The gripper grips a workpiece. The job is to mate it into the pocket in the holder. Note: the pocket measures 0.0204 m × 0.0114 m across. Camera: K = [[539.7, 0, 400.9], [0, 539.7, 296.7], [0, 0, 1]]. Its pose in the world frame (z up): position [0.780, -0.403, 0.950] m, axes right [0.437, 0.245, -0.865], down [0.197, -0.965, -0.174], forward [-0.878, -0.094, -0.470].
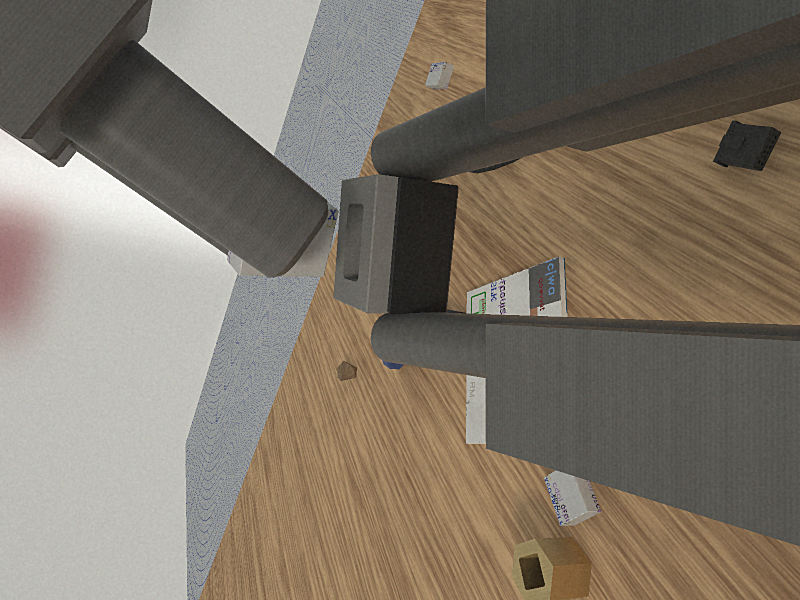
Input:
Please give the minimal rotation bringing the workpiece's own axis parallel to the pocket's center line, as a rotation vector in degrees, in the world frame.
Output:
[0, -10, -2]
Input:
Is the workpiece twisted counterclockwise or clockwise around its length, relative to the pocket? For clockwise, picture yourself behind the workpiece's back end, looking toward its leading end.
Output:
clockwise
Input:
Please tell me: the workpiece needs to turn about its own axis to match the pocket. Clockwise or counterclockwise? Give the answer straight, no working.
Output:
counterclockwise
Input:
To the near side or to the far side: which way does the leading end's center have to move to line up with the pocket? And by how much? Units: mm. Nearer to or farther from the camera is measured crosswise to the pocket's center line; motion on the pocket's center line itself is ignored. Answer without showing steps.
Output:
0.2 mm to the far side
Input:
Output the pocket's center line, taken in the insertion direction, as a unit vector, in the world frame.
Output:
[0.00, 0.15, -0.99]
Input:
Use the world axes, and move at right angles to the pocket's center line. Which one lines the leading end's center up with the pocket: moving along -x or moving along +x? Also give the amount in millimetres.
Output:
0.2 mm -x
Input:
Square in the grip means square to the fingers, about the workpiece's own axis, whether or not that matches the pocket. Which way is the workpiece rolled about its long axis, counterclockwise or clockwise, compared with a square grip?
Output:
clockwise
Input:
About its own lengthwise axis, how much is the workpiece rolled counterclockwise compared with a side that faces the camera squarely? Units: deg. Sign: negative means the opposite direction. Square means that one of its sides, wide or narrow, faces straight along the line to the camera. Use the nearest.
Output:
-19
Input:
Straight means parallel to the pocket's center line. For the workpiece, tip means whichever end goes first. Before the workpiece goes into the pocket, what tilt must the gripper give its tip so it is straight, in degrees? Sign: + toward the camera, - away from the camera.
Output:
+11°
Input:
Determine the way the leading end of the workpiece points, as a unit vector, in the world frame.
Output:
[-0.18, 0.14, -0.97]
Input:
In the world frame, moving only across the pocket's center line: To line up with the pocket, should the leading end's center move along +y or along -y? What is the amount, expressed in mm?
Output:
0.4 mm -y
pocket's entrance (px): (352, 242)
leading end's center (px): (323, 238)
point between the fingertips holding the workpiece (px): (286, 239)
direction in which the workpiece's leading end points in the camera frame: [0.80, 0.00, 0.60]
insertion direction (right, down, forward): [0.89, 0.03, 0.45]
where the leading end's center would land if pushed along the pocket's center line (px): (353, 240)
